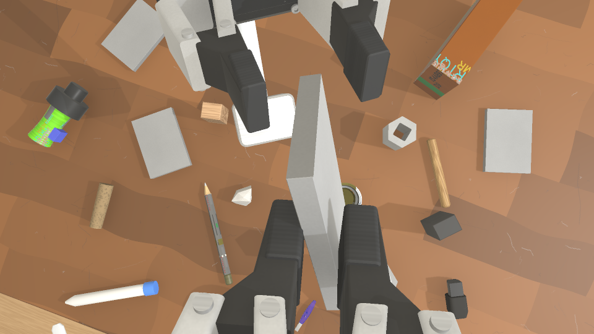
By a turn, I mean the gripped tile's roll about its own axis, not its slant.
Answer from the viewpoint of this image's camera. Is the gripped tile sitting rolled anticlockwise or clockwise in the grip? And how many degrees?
12° anticlockwise
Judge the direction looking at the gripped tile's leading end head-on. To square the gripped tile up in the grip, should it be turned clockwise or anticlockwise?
anticlockwise
